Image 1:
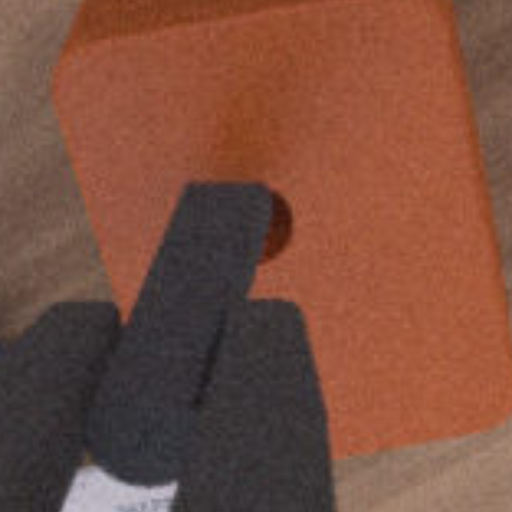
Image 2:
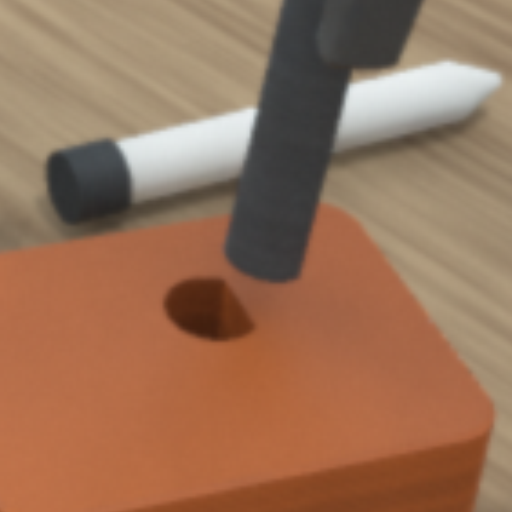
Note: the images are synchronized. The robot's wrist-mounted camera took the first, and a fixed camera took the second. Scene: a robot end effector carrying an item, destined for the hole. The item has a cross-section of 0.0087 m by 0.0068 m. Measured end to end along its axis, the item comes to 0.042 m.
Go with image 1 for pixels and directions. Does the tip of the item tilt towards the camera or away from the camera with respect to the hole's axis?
Away
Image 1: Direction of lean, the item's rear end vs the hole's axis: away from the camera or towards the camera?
Towards
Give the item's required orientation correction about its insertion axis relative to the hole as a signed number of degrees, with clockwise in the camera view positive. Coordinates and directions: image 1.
-9°
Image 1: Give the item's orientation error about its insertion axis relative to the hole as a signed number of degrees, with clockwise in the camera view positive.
9°
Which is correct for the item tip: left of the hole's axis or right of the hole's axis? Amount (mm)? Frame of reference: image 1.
Left, 2 mm
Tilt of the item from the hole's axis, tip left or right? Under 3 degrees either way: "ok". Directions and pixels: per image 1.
Right
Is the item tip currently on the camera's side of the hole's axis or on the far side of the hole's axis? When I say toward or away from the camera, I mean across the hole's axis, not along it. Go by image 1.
Camera's side
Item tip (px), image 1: [226, 205]
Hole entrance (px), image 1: [243, 224]
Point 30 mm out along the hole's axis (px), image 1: [220, 405]
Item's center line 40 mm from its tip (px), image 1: [148, 425]
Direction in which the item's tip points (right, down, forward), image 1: [-0.01, -0.36, 0.93]
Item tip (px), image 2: [265, 258]
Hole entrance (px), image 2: [212, 308]
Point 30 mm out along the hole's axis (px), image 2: [247, 61]
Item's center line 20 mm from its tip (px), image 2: [308, 87]
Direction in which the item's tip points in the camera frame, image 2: [-0.15, 0.88, 0.45]
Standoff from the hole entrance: 5 mm
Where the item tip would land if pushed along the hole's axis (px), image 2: [259, 299]
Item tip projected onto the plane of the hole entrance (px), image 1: [230, 178]
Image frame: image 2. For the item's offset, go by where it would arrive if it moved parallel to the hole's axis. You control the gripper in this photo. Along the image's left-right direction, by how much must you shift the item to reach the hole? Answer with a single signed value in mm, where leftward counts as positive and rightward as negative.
+4 mm
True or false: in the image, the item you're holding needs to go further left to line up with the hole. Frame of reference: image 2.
True
